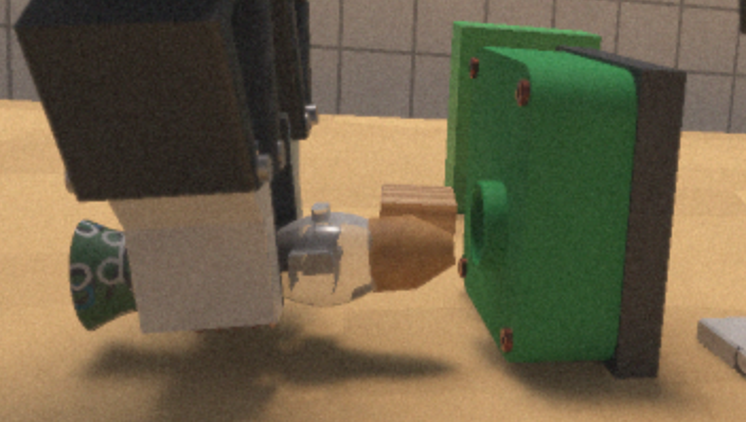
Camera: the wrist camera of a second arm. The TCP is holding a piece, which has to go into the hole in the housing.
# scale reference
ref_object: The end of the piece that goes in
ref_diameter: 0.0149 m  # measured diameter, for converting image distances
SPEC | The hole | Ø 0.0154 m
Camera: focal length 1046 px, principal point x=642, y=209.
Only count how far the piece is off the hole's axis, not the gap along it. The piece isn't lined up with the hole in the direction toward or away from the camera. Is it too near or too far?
Too near
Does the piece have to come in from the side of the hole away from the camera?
No
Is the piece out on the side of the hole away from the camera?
No
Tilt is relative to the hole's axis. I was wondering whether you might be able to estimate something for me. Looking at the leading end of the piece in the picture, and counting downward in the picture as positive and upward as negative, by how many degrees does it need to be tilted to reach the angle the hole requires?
+4.6°
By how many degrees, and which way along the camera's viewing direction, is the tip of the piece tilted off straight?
9.2° toward the camera
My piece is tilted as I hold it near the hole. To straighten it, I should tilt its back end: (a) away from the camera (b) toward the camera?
b
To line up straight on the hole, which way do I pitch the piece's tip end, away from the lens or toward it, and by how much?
Away from the lens, 9.2°
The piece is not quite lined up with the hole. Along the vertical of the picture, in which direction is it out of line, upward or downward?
Downward
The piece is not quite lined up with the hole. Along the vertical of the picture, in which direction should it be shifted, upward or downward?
Upward
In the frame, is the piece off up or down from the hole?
down
